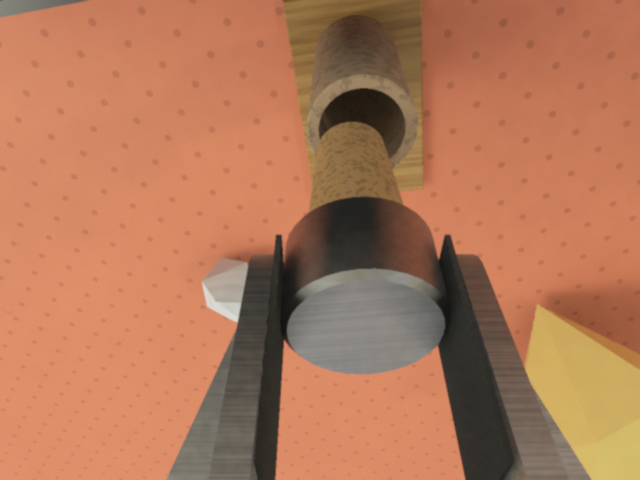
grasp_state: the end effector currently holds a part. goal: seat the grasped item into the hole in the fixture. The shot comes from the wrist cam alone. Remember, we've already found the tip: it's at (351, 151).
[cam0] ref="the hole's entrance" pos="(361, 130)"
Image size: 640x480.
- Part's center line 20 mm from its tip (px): (356, 218)
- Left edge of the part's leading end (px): (317, 154)
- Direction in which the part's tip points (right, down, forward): [0.00, -0.69, 0.72]
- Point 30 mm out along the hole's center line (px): (369, 218)

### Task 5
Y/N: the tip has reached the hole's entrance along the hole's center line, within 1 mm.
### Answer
Yes
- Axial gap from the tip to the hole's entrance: 0.9 mm
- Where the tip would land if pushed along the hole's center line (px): (350, 149)
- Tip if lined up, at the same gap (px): (362, 132)

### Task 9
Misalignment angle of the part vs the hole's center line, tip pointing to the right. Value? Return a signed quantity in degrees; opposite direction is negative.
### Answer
-1

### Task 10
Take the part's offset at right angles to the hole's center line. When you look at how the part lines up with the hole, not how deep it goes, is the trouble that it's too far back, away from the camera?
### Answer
Yes

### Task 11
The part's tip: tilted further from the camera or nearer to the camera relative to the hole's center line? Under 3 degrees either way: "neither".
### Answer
Nearer

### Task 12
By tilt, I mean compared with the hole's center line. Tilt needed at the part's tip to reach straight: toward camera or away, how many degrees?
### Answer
Away, 7°
